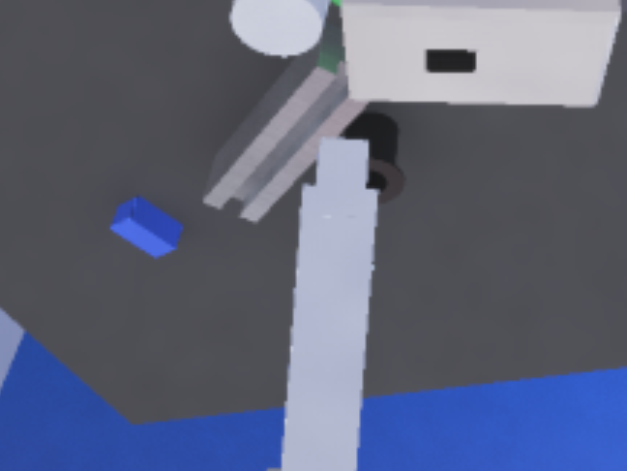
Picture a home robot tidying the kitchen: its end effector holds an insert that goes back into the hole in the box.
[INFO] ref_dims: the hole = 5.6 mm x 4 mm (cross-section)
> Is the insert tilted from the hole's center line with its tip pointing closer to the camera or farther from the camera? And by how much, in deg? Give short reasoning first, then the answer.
If it were straight, the insert would be seen about 57° from end-on
It's seen about 66° from end-on
Its tail end leans 66 - 57 = 9° farther from the camera, so its tip points closer to the camera
Final answer: Closer, 9°

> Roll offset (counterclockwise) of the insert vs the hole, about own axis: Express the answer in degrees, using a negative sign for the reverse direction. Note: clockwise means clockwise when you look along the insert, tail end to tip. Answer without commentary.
-9

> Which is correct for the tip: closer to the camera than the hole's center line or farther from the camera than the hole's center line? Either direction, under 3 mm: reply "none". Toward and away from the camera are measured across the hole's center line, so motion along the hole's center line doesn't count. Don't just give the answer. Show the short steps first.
Tip at (343, 145), hole at (450, 61)
Gap along the axis ≈ 10.3 mm
Pushed straight in, it lands at (352, 67)
Its miss has a component of 12.3 px farther from the camera
Scale that way ≈ 5.61 px/mm
Offset = 12.3 / 5.61 = 2.2 mm
Final answer: none

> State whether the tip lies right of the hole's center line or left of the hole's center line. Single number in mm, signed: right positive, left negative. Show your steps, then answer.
Tip at (343, 145), hole at (450, 61)
Gap along the axis ≈ 10.3 mm
Pushed straight in, it lands at (352, 67)
Its miss has a component of 97.6 px left
Scale that way ≈ 8.97 px/mm
Offset = 97.6 / 8.97 = 10.9 mm
Final answer: -10.9

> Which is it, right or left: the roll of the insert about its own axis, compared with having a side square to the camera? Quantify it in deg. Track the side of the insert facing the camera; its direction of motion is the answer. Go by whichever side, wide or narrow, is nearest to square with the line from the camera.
Right, 3°

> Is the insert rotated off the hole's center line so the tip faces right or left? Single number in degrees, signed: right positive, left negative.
-1

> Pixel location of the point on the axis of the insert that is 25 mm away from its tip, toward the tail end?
(323, 405)

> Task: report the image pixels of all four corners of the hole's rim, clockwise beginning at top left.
(425, 48), (476, 50), (475, 73), (425, 71)

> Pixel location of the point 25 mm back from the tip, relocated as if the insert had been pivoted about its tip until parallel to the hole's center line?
(315, 394)
